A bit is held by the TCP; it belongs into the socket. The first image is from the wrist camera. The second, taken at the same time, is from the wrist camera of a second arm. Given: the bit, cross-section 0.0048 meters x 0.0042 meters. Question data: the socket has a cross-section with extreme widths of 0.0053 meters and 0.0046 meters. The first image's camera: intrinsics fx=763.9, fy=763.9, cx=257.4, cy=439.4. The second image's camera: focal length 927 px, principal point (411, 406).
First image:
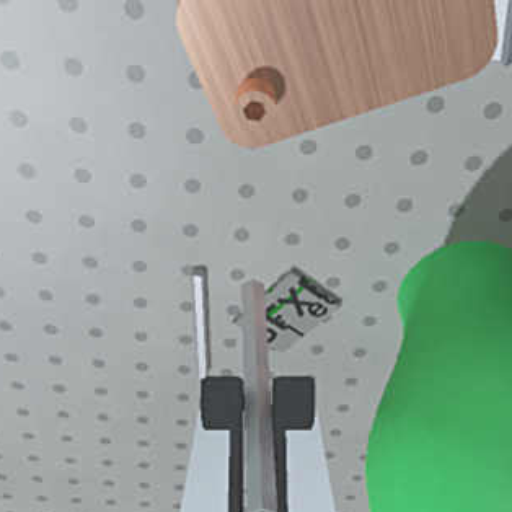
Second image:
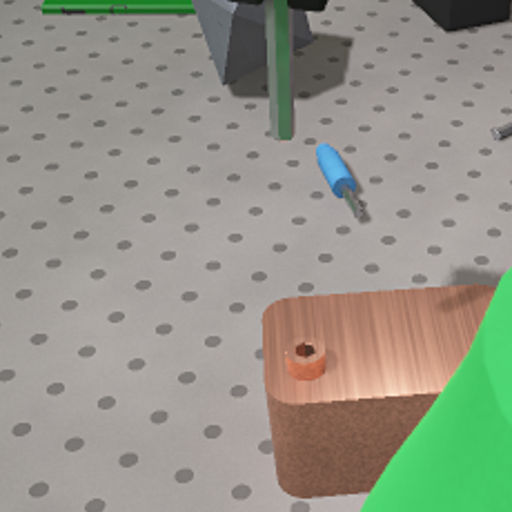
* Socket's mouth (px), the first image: (254, 111)
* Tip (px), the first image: (252, 288)
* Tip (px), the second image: (282, 136)
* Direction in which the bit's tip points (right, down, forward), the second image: [-0.07, 0.73, 0.68]
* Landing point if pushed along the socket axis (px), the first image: (253, 118)
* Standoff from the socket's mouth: 59 mm
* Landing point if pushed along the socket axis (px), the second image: (302, 354)
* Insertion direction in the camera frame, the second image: [-0.02, 0.69, 0.73]
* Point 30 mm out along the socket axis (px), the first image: (254, 188)
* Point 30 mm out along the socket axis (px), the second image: (296, 249)
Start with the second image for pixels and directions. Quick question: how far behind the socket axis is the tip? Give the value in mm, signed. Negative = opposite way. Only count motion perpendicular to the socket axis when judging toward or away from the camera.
-2
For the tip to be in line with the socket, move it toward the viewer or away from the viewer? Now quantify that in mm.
Away, 2 mm
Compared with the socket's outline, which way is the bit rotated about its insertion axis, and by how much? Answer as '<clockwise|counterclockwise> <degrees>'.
clockwise 20
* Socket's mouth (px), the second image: (305, 350)
